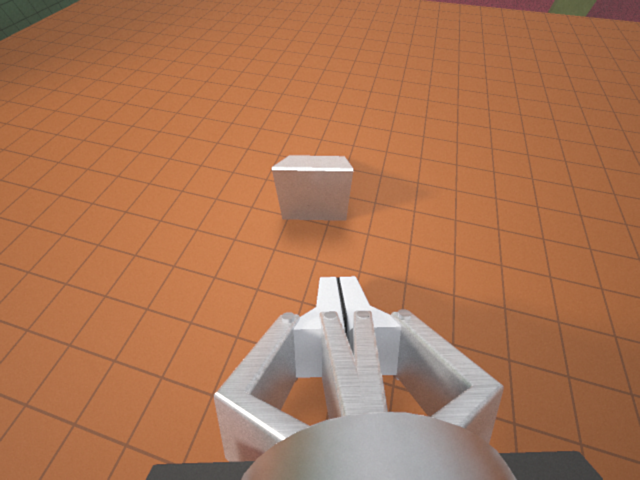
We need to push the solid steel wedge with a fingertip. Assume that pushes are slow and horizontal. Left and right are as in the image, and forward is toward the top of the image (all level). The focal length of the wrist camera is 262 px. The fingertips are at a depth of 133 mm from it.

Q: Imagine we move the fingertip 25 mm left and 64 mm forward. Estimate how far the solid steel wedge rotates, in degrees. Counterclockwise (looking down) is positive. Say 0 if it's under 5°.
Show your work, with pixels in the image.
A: The push goes from (337, 296) to (295, 198).
In the image, it goes mostly up.
The center of mass is at (314, 180).
The push's line passes left of the center of mass.
Pushing up, left of the center of mass, turns it clockwise.
Answer: -10
